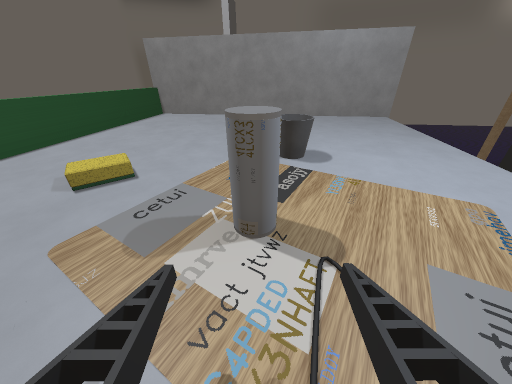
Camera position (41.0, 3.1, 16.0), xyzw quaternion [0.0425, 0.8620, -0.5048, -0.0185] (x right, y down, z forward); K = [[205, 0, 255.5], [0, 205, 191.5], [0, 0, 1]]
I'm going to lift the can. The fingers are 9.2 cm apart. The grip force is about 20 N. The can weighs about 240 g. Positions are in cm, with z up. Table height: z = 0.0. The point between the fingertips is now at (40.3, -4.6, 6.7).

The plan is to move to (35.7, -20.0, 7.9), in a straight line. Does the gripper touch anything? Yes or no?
Yes

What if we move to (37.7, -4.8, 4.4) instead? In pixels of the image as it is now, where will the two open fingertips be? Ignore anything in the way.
(225, 289) and (373, 288)

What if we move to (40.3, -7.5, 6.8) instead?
(185, 234) and (322, 233)

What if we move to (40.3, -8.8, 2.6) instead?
(198, 263) and (308, 262)

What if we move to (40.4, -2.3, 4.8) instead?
(170, 334) and (354, 333)

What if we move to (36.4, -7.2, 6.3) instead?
(243, 239) and (378, 238)

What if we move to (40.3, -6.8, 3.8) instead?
(191, 272) and (319, 272)

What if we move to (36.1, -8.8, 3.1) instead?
(247, 254) and (358, 253)
